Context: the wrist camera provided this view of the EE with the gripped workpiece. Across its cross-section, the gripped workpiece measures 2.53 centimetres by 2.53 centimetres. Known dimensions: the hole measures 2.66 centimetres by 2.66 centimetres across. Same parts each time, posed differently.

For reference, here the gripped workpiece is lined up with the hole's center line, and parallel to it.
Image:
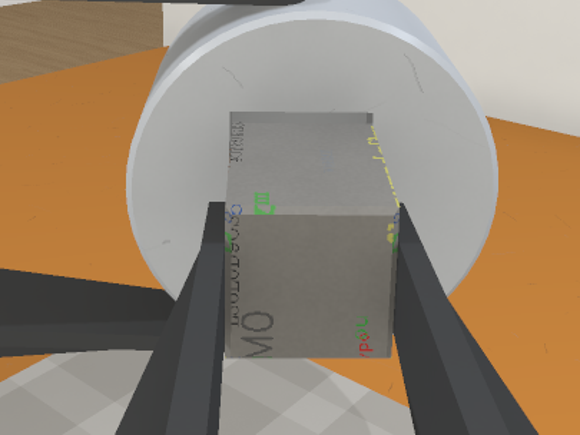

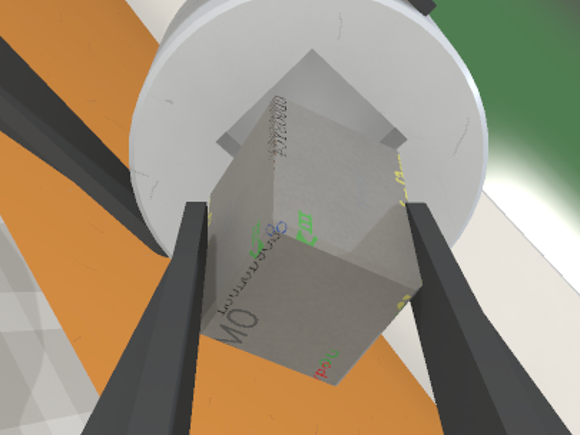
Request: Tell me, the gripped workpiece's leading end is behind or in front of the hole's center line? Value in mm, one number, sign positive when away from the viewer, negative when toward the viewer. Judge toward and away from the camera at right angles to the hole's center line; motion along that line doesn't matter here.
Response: 1

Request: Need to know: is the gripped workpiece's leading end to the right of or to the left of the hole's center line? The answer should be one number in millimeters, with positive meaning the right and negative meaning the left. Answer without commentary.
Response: -2

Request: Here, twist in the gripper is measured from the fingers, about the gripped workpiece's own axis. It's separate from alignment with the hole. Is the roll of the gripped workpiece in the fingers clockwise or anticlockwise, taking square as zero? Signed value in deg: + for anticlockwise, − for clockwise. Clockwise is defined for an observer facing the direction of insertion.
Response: -28

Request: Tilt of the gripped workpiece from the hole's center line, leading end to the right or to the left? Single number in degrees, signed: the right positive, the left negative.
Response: 3

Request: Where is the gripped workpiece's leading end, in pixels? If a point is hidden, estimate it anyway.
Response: (303, 169)

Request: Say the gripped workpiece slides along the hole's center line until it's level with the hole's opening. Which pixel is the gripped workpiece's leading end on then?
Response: (300, 147)

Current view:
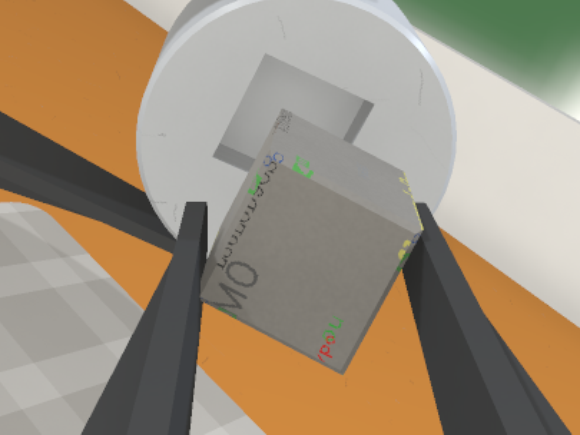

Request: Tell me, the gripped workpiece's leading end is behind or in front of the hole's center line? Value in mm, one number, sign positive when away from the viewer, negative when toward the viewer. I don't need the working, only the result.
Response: 1

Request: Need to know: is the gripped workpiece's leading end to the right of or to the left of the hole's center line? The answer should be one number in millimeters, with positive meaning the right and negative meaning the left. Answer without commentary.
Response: 2

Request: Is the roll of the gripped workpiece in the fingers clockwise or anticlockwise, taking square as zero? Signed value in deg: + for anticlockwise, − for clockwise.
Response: -26

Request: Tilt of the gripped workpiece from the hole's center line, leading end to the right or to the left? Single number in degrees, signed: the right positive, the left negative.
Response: 3

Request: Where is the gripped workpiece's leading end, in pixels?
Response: (311, 197)

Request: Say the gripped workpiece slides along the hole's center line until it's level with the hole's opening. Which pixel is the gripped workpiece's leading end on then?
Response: (303, 135)

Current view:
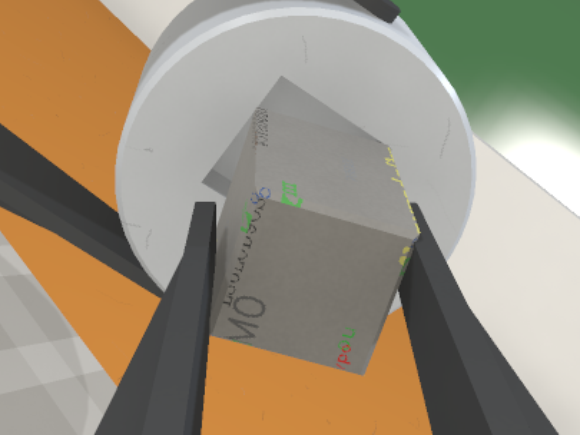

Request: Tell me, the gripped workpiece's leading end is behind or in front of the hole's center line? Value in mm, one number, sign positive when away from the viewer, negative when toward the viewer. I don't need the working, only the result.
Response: 0

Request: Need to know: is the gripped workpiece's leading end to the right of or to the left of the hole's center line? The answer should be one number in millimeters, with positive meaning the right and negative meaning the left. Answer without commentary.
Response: 0

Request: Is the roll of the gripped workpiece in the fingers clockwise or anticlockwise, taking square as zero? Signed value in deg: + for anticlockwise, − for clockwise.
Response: -17

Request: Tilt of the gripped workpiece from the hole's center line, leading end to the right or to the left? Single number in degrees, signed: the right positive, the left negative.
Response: 2

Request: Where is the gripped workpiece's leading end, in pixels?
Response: (301, 185)

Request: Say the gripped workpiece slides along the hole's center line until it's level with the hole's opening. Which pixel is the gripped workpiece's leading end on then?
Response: (298, 167)

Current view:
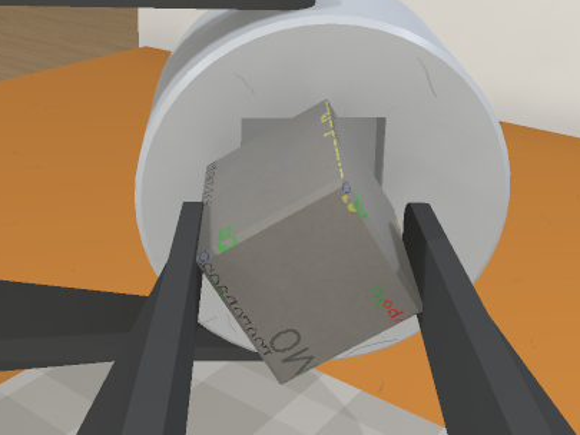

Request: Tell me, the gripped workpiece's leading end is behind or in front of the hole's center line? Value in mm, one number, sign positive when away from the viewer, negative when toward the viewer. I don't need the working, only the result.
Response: -1

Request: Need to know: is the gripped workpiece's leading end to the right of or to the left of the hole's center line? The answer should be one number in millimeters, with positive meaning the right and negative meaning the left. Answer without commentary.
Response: -2

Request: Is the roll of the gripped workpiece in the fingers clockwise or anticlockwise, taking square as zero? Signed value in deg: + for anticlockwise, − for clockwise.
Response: 32

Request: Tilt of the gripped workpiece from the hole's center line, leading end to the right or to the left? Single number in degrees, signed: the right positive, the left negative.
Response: 2

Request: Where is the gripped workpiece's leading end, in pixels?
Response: (301, 185)

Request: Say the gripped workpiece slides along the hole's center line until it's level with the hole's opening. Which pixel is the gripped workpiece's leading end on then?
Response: (300, 183)
